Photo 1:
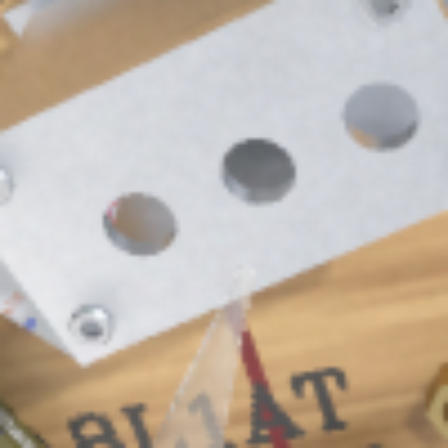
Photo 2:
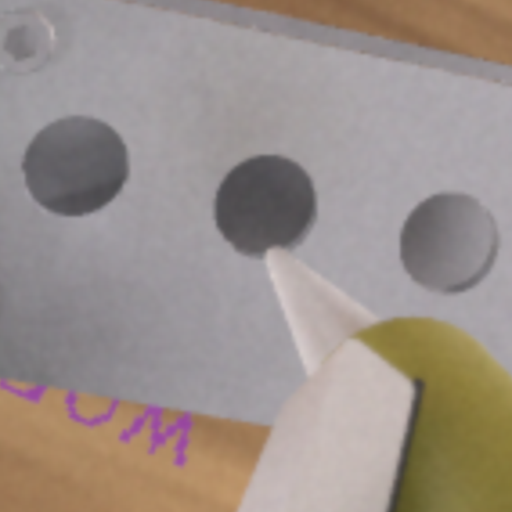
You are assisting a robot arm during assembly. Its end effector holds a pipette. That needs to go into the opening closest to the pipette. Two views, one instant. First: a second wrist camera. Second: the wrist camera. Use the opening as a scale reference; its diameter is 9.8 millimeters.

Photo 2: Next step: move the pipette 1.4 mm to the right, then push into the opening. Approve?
No. Swing the pipette's tail end 4° to the left and 3° toward the top of the picture, pivoting on its leading end. Then make that move, and slide it straight in.
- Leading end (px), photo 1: x=247, y=270
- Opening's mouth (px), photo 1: x=258, y=172
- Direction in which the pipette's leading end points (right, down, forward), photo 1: [0.10, -0.60, 0.79]
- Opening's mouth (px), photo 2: x=266, y=206
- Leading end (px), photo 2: x=275, y=257
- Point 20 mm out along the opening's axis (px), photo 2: x=286, y=240
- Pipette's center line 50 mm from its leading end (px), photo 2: x=410, y=435
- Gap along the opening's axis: 26.0 mm
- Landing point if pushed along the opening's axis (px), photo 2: x=250, y=211
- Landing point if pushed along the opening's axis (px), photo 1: x=264, y=163
